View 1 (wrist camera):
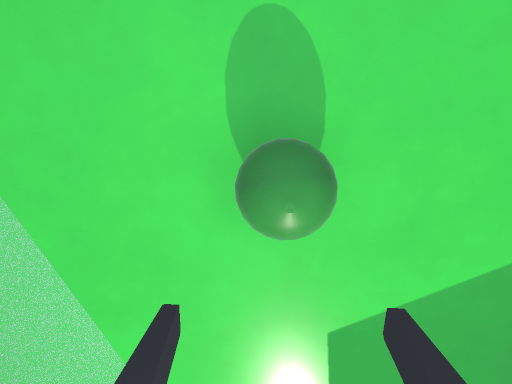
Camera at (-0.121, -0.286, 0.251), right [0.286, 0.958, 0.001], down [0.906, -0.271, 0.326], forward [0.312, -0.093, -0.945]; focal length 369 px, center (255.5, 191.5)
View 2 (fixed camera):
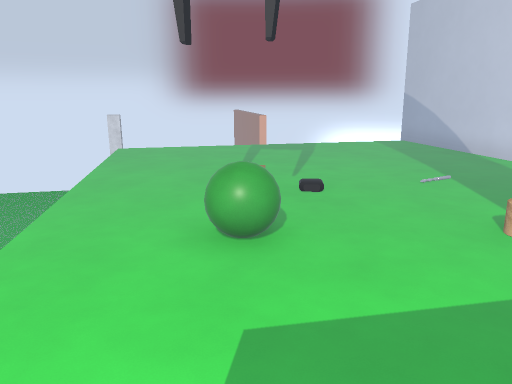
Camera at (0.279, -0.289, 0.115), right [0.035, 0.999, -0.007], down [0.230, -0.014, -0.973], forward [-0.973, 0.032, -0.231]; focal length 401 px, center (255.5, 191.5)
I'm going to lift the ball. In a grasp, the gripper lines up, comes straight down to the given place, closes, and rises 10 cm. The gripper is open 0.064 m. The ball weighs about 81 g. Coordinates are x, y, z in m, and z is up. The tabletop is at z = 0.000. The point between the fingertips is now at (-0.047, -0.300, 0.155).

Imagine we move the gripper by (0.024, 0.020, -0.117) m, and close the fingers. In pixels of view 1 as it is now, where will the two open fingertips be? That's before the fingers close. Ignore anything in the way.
(259, 219) and (361, 221)

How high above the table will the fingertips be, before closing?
0.039 m

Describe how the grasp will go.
A finger hits the ball on the way in.

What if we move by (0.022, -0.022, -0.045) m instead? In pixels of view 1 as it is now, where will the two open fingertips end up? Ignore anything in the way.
(171, 303) and (312, 306)
